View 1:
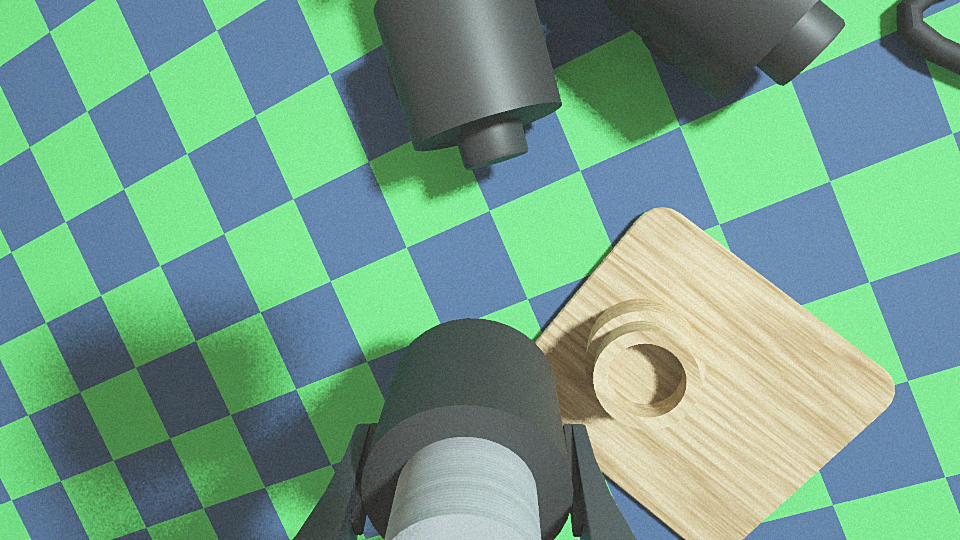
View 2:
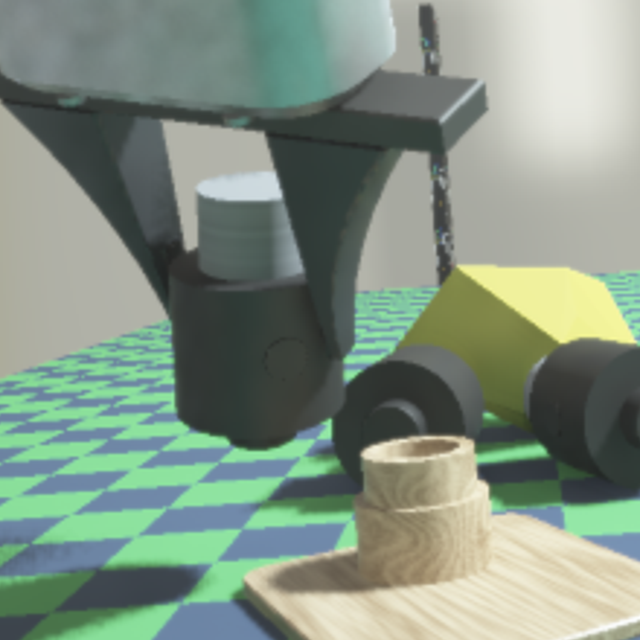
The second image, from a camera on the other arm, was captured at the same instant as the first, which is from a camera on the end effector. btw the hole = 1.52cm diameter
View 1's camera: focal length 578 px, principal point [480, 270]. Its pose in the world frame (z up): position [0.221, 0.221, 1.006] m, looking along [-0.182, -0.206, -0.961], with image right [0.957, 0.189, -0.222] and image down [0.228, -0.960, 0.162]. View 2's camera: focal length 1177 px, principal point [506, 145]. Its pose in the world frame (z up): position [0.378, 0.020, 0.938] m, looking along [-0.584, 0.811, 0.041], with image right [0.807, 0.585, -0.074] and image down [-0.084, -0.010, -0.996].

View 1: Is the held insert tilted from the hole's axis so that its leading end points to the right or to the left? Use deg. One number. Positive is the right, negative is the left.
-13
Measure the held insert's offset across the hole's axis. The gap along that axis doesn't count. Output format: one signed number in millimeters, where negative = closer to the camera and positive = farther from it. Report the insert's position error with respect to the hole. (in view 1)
8
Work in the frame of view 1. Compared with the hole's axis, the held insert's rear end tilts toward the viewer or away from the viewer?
away
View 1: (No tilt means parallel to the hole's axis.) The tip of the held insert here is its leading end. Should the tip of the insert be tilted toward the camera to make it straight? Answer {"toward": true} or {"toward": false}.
{"toward": false}
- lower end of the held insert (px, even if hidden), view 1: [475, 372]
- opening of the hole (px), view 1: [646, 380]
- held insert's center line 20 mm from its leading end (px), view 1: [470, 433]
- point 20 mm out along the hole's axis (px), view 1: [652, 423]
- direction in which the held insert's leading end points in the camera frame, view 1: [0.03, -0.36, 0.93]
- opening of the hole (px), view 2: [418, 448]
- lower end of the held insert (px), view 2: [262, 434]
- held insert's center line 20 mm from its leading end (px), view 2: [259, 337]
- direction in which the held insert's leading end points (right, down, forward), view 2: [-0.02, 0.98, 0.22]
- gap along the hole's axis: 2 mm
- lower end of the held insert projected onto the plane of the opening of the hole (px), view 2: [263, 445]
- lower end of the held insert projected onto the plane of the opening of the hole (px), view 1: [477, 369]
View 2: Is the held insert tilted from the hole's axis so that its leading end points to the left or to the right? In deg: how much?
3 deg left
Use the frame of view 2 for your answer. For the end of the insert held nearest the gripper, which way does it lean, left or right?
right
